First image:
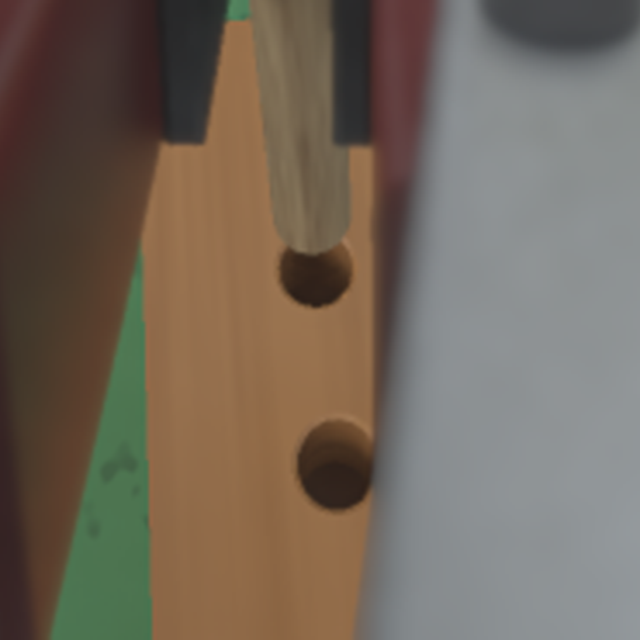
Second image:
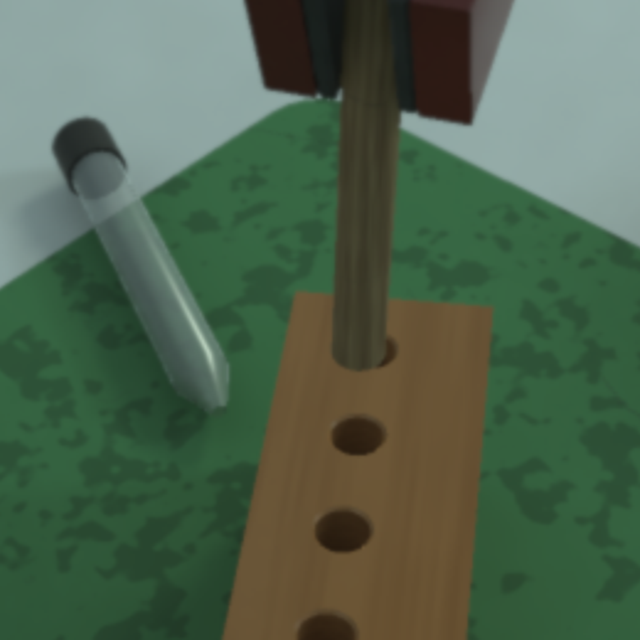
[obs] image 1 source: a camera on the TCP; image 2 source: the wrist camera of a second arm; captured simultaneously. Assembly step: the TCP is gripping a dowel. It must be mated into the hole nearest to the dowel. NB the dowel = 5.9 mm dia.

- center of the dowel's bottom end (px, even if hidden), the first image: x=312, y=218
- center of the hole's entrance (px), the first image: x=316, y=266
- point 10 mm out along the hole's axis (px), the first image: x=316, y=220
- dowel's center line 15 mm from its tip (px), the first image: x=305, y=118
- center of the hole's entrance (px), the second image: x=342, y=529
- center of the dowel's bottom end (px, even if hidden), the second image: x=357, y=355
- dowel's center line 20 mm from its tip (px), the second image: x=365, y=220
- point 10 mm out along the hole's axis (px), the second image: x=342, y=471
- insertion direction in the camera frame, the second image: [0.05, 0.74, 0.67]
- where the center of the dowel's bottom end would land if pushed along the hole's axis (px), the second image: x=356, y=496
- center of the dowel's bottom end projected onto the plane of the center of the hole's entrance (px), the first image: x=311, y=330
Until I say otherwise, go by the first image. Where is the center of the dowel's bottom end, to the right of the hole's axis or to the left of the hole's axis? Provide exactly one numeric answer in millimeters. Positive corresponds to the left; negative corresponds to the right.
0
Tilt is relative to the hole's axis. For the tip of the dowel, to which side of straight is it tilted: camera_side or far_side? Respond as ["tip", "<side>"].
["tip", "camera_side"]
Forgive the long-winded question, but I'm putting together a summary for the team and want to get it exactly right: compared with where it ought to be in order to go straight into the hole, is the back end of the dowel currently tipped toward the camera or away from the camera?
Away
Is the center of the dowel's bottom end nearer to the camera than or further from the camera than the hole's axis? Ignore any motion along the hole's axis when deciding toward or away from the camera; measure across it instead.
nearer
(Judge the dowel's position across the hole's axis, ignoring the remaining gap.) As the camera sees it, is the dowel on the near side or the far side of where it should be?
the near side
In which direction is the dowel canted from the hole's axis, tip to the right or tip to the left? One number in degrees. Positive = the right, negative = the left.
+2.1
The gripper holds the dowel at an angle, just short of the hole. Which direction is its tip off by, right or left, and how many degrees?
Right, 2.1 degrees
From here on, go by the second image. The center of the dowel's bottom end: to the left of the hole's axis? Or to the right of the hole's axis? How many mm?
2 mm right
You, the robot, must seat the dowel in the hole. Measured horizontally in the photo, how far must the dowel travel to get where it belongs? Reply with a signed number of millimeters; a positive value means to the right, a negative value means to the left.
-2 mm
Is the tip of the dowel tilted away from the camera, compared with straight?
Yes
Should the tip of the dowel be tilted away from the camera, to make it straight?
No
